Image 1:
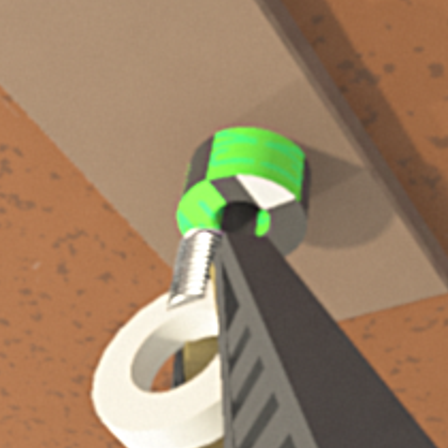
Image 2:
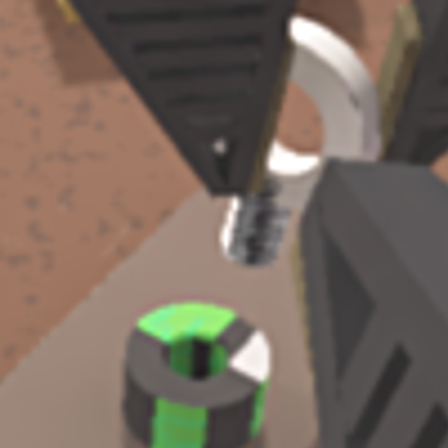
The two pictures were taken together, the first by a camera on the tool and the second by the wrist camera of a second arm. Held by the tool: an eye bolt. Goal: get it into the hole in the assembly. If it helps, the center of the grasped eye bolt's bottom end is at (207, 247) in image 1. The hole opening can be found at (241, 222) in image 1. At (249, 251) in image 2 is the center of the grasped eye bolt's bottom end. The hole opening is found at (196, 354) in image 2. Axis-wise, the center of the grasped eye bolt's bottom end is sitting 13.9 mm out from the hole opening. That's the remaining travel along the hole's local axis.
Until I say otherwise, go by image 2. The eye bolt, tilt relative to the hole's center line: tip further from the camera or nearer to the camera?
Nearer
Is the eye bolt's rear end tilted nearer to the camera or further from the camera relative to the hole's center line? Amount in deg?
Further, 3°
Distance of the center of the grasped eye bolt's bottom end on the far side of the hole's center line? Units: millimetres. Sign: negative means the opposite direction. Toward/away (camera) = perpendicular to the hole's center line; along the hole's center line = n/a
7.3
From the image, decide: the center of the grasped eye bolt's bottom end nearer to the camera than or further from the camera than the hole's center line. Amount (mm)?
Further, 7.3 mm
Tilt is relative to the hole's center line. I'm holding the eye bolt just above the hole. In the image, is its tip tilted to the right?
No
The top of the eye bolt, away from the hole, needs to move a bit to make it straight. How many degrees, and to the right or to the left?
7° to the left
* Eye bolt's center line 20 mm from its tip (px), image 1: (189, 347)
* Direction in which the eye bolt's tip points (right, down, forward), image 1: [0.20, -0.66, 0.73]
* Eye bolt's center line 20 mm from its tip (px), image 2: (284, 133)
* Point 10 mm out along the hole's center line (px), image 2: (201, 303)
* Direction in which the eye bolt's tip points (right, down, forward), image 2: [-0.12, 0.68, 0.72]
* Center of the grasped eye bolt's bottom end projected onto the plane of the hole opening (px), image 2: (241, 323)
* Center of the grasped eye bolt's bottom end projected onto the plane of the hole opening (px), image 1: (220, 181)
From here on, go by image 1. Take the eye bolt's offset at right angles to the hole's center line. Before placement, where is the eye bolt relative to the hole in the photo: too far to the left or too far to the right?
It's too far to the left.
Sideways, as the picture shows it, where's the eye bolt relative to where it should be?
Too far left
